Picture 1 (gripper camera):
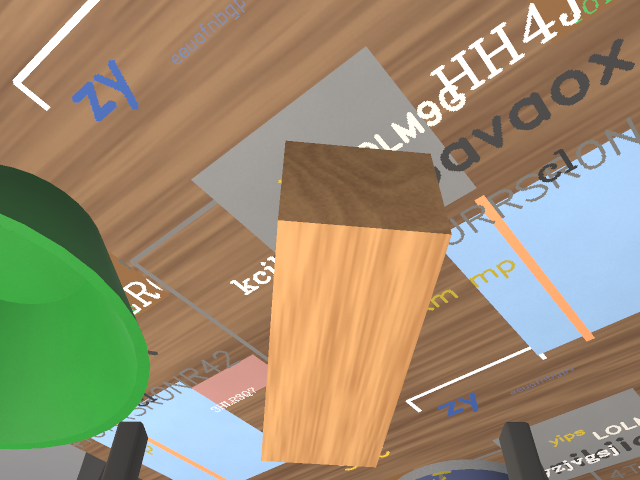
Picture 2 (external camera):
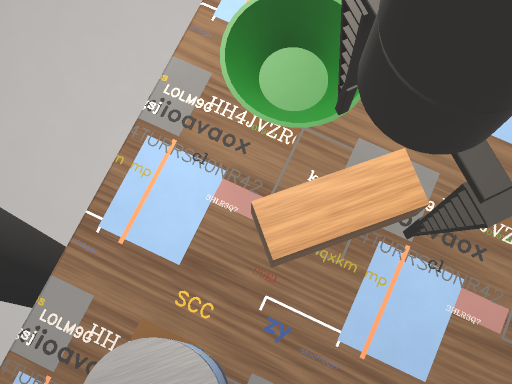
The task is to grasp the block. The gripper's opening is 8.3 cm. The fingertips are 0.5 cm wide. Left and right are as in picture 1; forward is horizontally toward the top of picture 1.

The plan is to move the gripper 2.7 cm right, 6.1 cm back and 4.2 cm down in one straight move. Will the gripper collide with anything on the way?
Yes.
